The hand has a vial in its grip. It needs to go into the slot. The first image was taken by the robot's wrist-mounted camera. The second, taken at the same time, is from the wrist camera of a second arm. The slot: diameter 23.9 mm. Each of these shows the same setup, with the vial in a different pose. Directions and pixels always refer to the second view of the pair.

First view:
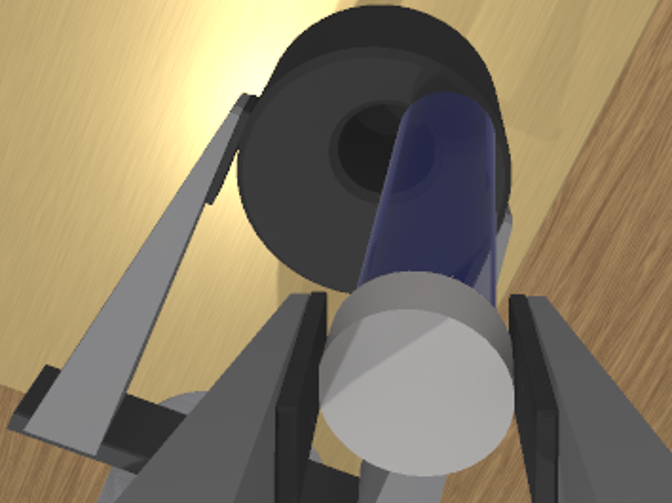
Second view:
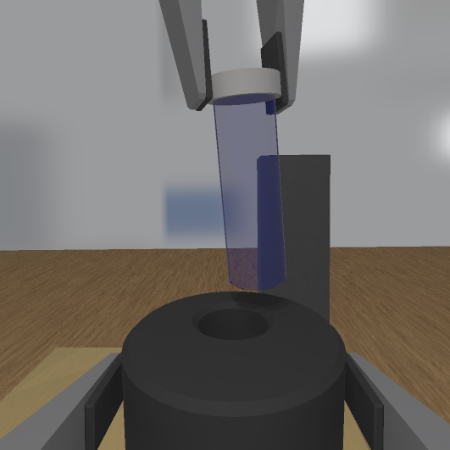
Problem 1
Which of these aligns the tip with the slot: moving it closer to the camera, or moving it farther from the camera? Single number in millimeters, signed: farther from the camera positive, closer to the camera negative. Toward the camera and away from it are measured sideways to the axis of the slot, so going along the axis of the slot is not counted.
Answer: -14.6

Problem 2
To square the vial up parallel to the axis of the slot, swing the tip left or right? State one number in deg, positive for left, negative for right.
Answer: 4

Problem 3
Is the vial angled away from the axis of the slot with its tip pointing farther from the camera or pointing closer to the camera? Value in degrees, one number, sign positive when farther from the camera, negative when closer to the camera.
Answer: 2

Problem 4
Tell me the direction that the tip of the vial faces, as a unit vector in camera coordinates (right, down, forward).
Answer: [0.08, 0.99, 0.14]

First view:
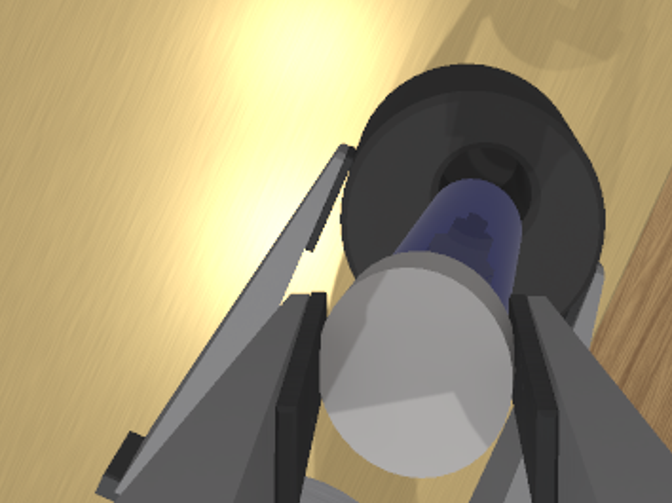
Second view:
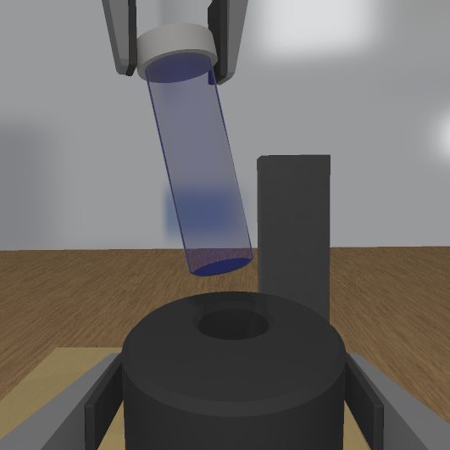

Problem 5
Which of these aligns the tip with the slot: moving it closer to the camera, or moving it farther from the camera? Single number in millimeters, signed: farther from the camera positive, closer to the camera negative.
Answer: 1.4

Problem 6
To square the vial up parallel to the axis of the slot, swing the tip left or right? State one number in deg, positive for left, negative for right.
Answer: 12

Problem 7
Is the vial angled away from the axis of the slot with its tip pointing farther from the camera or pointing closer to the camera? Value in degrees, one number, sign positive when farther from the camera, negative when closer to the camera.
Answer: -5

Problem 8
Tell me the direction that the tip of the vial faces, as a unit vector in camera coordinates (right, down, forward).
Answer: [0.21, 0.98, 0.02]

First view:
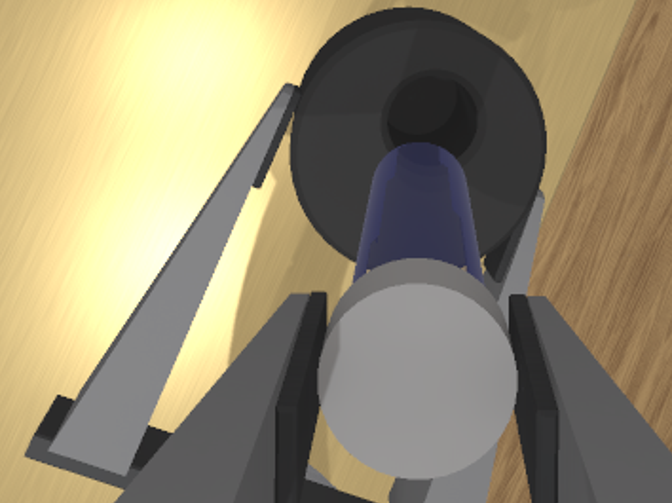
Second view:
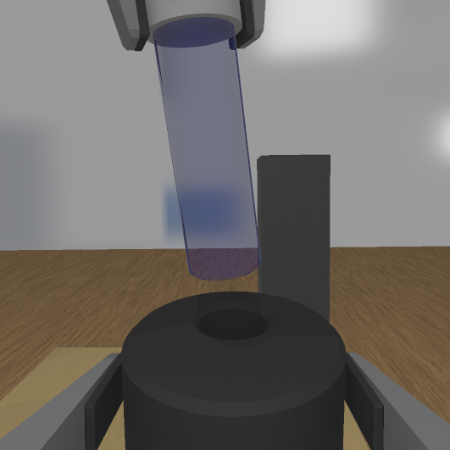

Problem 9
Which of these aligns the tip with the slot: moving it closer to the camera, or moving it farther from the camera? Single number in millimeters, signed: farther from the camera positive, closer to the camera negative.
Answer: 11.2

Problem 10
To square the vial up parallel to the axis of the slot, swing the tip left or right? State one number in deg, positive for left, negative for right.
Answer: 7

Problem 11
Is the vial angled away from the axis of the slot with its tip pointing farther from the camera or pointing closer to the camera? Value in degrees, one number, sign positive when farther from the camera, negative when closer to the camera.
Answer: 3

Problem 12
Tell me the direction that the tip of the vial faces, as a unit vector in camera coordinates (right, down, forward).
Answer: [0.12, 0.98, 0.16]

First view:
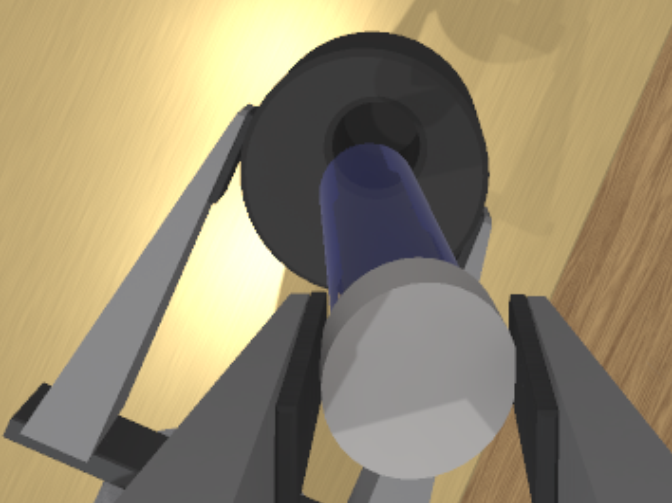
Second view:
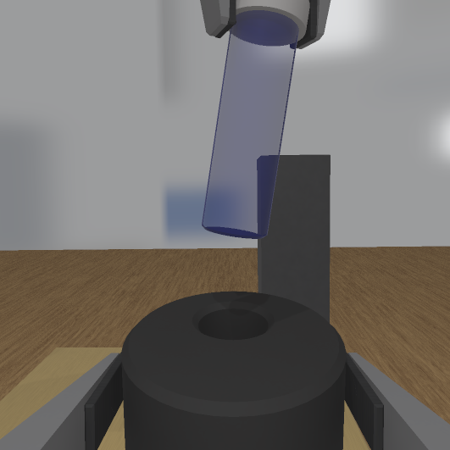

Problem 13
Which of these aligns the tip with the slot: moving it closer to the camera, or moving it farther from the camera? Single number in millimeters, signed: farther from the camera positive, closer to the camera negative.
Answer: 0.8

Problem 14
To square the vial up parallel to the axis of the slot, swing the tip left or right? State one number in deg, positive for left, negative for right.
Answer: -9

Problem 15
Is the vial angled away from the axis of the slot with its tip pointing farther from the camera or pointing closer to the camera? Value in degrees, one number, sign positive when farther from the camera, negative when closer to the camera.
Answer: -4

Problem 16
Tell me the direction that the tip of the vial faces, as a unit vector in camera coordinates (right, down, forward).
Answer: [-0.15, 0.99, 0.04]

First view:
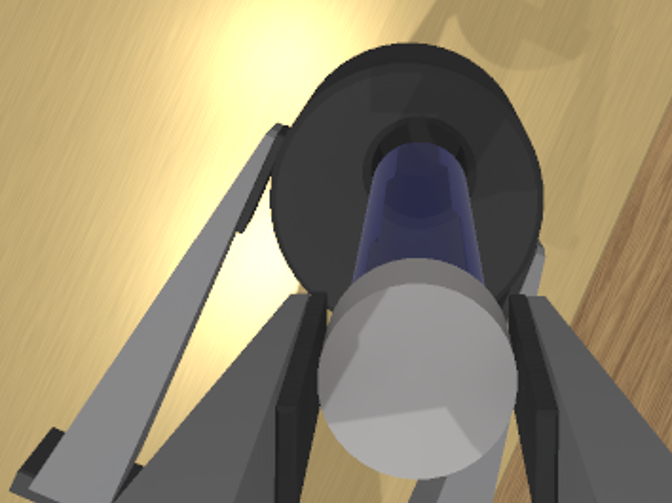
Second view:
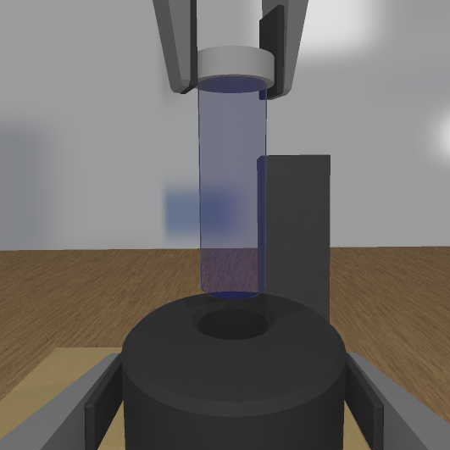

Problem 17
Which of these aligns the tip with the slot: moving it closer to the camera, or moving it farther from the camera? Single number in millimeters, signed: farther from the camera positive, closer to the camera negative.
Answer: 0.0

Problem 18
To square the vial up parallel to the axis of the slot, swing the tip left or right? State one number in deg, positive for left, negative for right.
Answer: 0

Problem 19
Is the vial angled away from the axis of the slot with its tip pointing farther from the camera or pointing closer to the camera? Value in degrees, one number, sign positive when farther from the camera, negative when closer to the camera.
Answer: 0

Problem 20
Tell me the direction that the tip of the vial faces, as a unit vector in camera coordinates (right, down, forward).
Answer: [0.00, 0.99, 0.11]
